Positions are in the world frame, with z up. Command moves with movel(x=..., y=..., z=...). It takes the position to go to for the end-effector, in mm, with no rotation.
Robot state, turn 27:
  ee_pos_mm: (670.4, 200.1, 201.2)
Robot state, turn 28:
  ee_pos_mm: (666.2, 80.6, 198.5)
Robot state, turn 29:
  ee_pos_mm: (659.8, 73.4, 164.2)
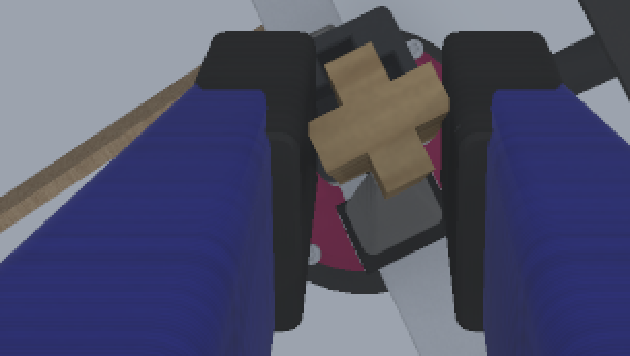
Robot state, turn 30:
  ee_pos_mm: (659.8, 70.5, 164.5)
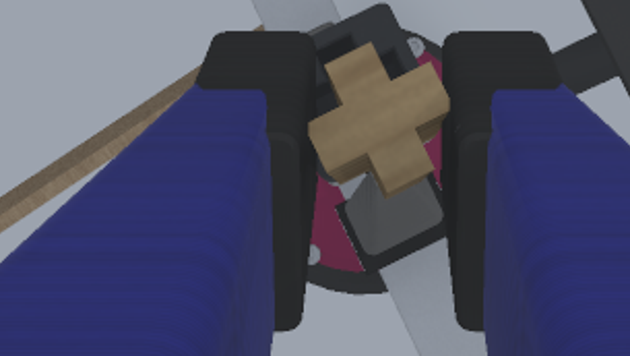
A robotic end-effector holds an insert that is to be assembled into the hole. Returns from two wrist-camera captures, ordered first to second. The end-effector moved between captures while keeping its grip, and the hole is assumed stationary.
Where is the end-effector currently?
(659.8, 70.5, 164.5)
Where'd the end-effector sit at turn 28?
(666.2, 80.6, 198.5)
